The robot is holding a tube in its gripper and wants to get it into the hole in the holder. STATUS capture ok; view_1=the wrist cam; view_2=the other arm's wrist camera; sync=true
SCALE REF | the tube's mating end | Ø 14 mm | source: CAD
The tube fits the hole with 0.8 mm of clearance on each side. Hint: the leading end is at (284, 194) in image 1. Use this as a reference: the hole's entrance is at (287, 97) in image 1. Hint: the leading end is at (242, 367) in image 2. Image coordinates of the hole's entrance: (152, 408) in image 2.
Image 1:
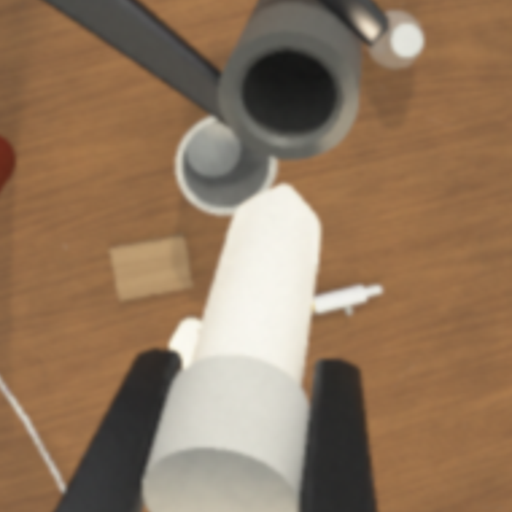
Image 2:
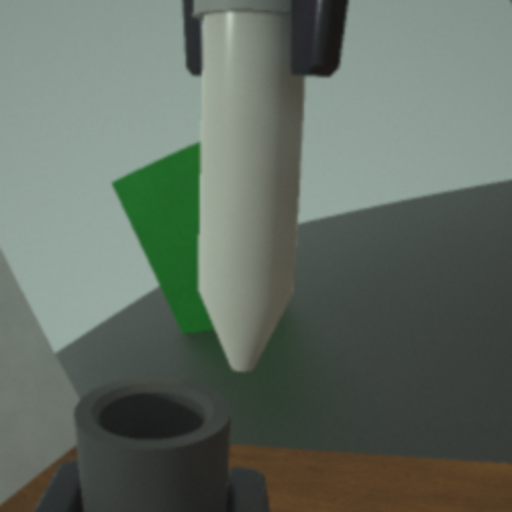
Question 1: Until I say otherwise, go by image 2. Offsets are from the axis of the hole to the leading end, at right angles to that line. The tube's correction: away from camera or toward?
Toward the camera.
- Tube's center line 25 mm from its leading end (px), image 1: (265, 278)
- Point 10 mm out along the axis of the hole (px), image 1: (281, 122)
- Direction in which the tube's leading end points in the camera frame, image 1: [0.06, -0.61, 0.79]
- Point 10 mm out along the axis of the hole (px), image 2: (150, 344)
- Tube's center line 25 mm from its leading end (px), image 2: (249, 206)
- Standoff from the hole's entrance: 3 mm
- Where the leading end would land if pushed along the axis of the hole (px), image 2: (241, 382)
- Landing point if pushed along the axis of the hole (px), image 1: (286, 186)
